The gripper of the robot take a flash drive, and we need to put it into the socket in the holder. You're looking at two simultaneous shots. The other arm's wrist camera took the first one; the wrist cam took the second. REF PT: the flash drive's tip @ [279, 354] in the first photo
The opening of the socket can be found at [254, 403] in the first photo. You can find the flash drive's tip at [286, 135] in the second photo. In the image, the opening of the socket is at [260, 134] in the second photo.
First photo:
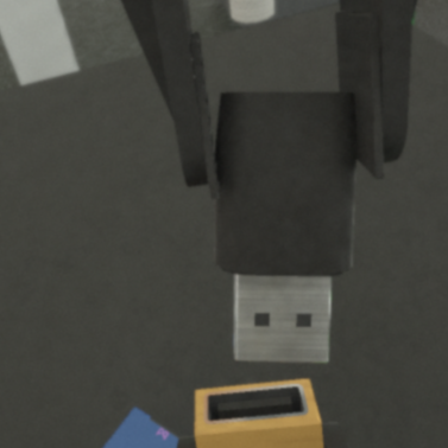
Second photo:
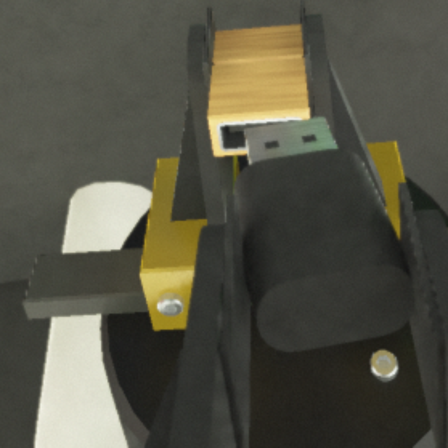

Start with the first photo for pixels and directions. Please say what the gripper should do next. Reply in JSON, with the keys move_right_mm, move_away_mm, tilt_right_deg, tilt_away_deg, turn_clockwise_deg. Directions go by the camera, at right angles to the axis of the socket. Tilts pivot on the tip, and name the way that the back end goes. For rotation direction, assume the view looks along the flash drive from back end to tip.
{"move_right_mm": -4.0, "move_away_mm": -3.6, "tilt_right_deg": -7, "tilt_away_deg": -13, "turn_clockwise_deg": 0}
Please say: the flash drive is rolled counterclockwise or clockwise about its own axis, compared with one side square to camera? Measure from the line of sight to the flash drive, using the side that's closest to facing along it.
counterclockwise
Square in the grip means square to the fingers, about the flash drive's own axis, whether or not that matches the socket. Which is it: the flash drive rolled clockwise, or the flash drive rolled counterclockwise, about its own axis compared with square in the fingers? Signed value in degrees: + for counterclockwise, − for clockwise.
1
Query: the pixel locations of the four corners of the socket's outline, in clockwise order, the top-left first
[207, 395], [298, 386], [305, 412], [207, 421]
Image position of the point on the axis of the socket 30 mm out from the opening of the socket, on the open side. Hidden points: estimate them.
[227, 188]
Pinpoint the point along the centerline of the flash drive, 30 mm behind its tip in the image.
[285, 127]
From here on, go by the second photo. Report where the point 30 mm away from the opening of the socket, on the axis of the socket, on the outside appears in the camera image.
[261, 315]
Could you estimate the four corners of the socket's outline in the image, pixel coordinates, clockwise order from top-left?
[219, 125], [298, 119], [301, 143], [223, 149]
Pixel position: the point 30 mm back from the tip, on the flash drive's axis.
[328, 278]
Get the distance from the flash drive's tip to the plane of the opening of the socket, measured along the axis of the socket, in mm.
4 mm
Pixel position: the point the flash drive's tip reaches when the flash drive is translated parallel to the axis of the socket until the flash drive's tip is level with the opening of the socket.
[285, 114]
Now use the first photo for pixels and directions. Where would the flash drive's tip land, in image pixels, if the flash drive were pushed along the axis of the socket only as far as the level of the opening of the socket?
[282, 382]
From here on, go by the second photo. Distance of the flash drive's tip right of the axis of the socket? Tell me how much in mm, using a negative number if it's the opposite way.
4
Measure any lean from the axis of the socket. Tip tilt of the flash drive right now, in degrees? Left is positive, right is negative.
+7°
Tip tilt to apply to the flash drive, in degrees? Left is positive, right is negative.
-7°
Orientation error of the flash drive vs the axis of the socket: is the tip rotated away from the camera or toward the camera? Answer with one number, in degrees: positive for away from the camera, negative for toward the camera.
13
